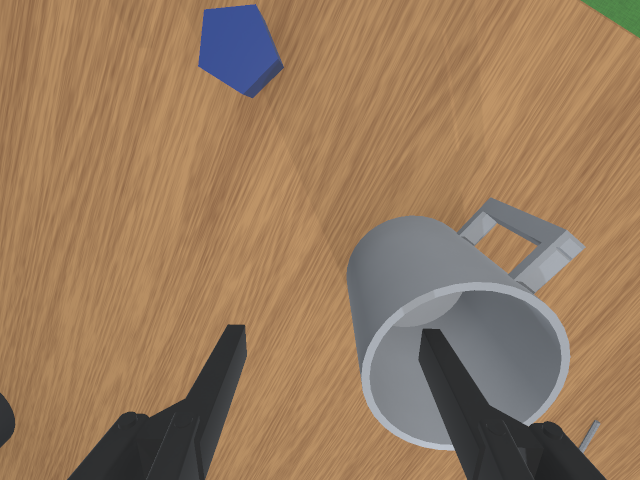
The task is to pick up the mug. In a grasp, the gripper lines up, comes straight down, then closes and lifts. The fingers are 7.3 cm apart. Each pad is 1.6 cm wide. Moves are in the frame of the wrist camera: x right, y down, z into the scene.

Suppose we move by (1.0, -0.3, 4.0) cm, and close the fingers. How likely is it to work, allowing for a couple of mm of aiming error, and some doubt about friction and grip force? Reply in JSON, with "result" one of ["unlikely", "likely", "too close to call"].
{"result": "likely"}
